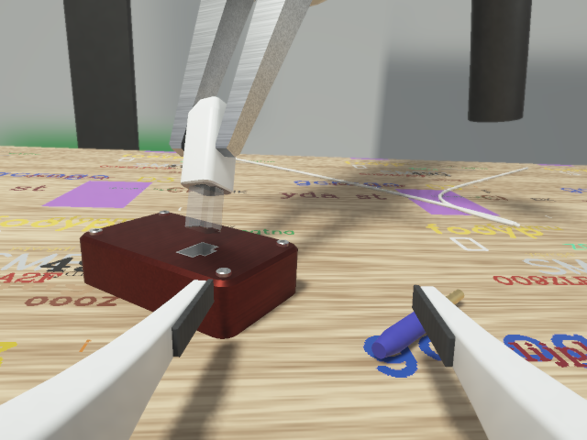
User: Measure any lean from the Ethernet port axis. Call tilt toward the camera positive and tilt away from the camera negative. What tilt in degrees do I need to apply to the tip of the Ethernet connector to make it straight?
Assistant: -29°
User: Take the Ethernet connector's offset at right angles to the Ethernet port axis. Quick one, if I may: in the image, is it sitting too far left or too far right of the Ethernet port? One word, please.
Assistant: right
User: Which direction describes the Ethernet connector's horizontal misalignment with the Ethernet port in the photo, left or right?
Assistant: Right
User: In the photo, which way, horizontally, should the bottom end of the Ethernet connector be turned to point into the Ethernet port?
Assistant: Right
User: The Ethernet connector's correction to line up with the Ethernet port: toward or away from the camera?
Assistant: Toward
